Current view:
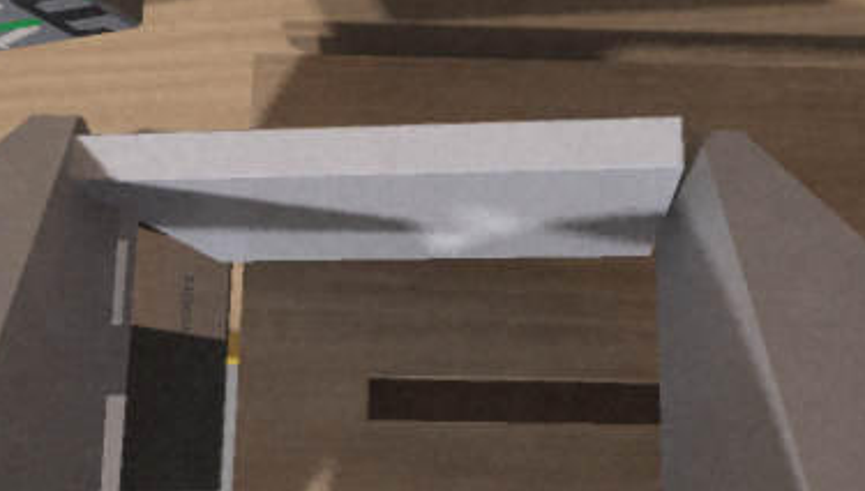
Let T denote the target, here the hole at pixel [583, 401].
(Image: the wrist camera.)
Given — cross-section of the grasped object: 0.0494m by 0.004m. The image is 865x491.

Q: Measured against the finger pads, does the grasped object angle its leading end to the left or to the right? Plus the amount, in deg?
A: Right, 10 deg
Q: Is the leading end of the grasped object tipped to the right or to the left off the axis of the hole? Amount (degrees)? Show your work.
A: Leading end at (429, 241)
30 mm back along its center line: (382, 176)
If it were straight, that would be at (443, 171)
The difference has a component of 60.8 px to the left
At about 11.52 px/mm, that's 60.8 / 11.52 = 5.3 mm
Its rear end leans asin(5.3 / 30) = 10° that way, so its leading end points to the right
Answer: Right, 10 deg
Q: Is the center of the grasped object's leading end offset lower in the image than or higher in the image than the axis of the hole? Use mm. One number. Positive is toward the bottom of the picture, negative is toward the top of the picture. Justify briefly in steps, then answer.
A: Leading end at (429, 241), hole at (583, 401)
Gap along the axis ≈ 5.7 mm
Pushed straight in, it lands at (427, 251)
Its miss has a component of 149.7 px toward the top of the picture
Scale that way ≈ 8.41 px/mm
Offset = 149.7 / 8.41 = 17.8 mm
Answer: -17.8
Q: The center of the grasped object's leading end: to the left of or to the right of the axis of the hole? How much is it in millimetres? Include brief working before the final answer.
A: Leading end at (429, 241), hole at (583, 401)
Gap along the axis ≈ 5.7 mm
Pushed straight in, it lands at (427, 251)
Its miss has a component of 154.0 px to the left
Scale that way ≈ 8.42 px/mm
Offset = 154.0 / 8.42 = 18.3 mm
Answer: Left, 18.3 mm
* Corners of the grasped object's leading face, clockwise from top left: (222, 228), (648, 220), (649, 256), (220, 261)
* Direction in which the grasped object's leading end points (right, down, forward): [0.14, 0.20, 0.97]
